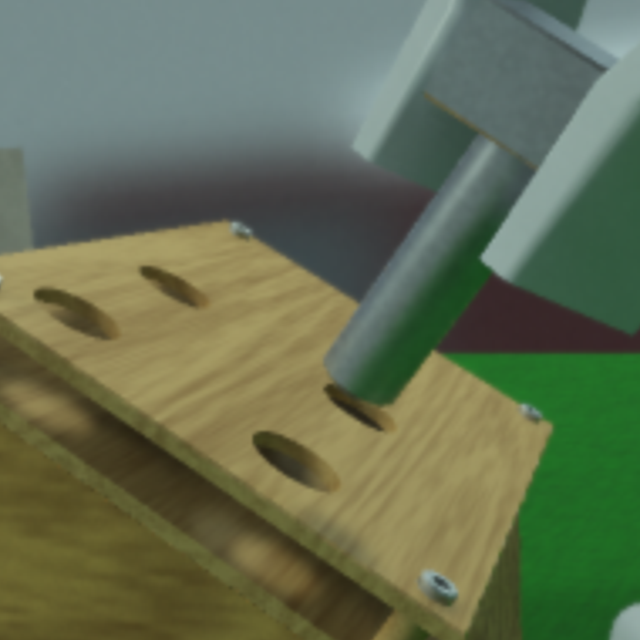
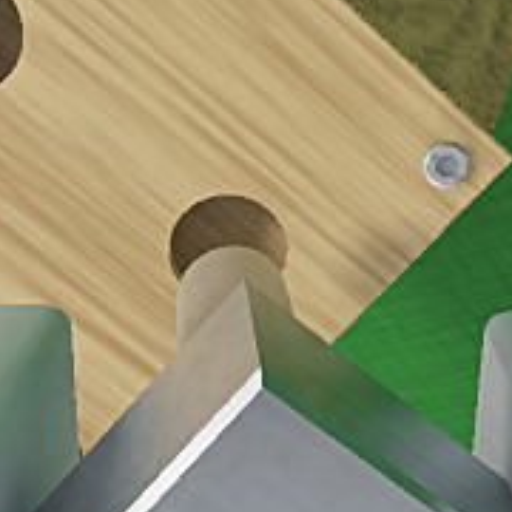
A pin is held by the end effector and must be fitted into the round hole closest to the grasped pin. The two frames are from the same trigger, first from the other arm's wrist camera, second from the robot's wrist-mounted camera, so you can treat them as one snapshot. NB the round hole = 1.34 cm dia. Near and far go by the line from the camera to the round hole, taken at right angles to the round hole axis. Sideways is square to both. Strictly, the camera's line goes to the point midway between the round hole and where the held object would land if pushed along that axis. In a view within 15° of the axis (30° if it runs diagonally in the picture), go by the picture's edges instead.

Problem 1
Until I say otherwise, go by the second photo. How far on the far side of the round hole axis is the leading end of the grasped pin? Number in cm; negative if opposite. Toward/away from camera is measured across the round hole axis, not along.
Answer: -0.1

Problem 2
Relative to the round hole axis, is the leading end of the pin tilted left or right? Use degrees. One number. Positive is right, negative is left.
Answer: -6

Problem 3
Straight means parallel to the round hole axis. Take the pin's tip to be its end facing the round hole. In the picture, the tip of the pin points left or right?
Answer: left

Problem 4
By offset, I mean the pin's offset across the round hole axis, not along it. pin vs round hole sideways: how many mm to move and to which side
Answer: 1 mm, left
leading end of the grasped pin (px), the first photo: (354, 385)
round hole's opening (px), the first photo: (296, 461)
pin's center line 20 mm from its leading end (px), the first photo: (448, 255)
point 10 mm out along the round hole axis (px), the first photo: (336, 399)
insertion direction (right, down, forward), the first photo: [-0.44, 0.79, 0.43]
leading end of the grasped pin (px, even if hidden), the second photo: (232, 293)
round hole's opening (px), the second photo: (228, 252)
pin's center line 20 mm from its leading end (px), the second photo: (246, 395)
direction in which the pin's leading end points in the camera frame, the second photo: [-0.12, -0.31, 0.94]
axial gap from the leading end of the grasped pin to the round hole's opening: 1.3 cm
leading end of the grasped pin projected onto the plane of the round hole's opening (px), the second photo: (238, 249)
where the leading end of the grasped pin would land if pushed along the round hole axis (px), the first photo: (302, 466)

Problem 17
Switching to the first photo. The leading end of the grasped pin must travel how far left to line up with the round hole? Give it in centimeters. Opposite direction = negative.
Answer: 0.1

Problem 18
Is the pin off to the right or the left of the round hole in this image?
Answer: The right
